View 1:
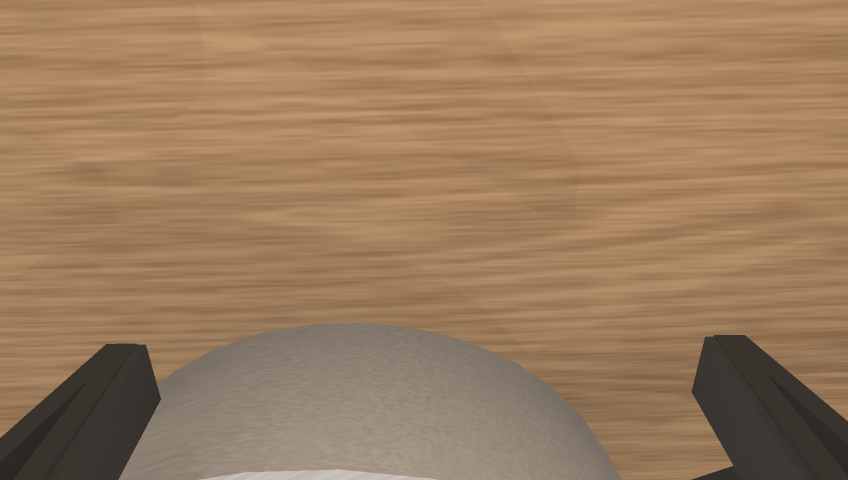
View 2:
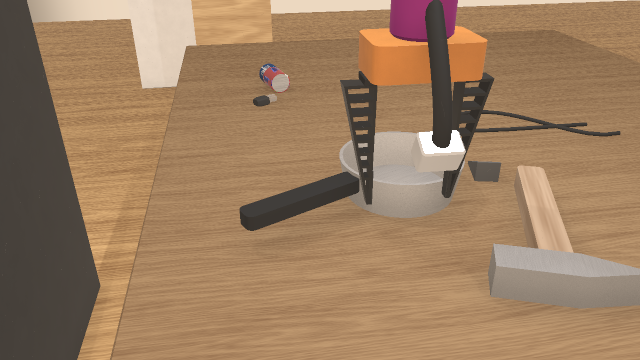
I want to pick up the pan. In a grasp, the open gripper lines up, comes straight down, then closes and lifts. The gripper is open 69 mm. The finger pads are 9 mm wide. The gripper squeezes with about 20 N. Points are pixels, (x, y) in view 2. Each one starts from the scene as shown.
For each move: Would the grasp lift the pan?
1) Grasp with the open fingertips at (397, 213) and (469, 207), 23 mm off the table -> No.
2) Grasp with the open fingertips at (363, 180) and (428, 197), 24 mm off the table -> No.
